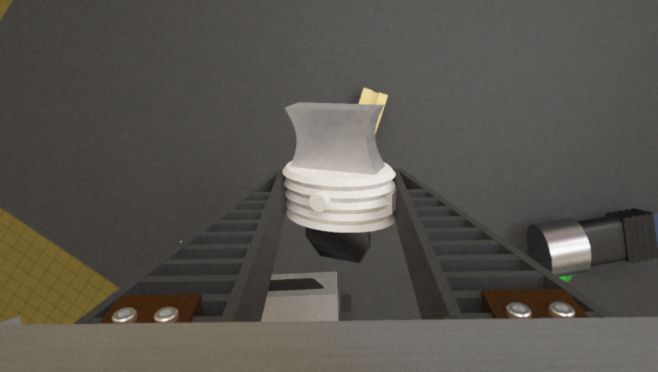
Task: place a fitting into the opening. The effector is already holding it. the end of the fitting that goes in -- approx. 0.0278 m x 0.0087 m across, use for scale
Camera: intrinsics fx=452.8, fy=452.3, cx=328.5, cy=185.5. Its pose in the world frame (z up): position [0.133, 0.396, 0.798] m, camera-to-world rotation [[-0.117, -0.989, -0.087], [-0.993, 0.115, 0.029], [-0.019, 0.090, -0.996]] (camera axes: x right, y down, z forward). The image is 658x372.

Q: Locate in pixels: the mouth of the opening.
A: [289, 284]

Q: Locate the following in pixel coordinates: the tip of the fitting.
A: [341, 256]

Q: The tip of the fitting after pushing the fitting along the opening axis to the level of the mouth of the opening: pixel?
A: [343, 280]

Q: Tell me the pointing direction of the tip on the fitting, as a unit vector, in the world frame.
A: [-0.96, 0.06, -0.26]

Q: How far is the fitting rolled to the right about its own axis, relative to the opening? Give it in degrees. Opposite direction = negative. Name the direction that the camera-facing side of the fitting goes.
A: -25

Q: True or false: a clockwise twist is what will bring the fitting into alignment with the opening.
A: False

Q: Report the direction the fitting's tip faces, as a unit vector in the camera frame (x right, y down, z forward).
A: [0.06, 0.94, 0.35]

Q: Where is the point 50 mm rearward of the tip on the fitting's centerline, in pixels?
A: [335, 136]

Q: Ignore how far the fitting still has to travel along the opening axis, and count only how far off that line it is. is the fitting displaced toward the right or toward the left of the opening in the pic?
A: toward the right

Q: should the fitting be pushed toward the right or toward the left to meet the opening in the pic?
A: toward the left

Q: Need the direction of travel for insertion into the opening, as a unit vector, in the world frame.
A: [-0.98, 0.06, -0.19]

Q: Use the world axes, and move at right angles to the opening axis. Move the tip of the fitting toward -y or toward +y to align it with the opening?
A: +y

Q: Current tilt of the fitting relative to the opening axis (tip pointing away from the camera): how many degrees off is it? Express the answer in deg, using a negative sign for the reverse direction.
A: 4

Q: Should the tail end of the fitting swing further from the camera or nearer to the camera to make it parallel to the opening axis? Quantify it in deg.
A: further, 4 deg

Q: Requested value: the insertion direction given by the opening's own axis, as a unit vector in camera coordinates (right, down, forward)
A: [0.06, 0.96, 0.28]

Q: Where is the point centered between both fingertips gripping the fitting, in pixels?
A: [338, 187]

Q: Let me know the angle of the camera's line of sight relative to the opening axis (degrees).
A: 62 deg
